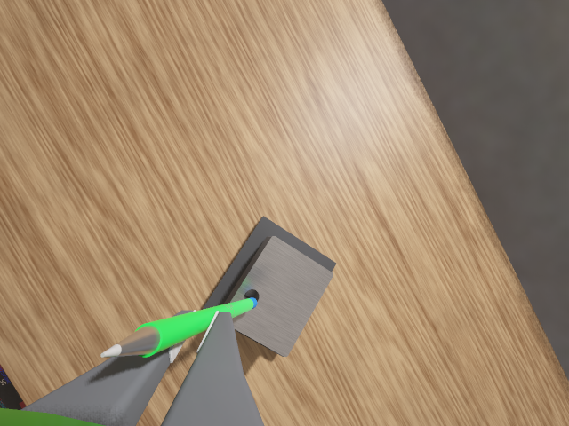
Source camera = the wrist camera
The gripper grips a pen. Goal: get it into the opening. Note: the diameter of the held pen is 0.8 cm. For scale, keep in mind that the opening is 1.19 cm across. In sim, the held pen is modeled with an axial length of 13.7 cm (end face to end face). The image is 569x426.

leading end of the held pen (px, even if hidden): (252, 303)
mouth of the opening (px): (251, 296)
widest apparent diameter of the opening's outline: 15 px
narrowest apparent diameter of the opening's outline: 14 px
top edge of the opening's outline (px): (251, 289)
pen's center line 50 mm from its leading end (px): (232, 309)
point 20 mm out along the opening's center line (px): (253, 303)
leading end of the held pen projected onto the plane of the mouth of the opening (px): (251, 299)
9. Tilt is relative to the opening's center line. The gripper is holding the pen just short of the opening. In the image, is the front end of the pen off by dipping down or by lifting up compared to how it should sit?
down
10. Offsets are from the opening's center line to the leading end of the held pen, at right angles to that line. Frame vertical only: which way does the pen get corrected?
Toward the top
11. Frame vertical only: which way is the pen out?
Toward the bottom
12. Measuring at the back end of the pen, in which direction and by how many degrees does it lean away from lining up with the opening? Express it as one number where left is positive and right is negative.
+15°
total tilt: 19 deg
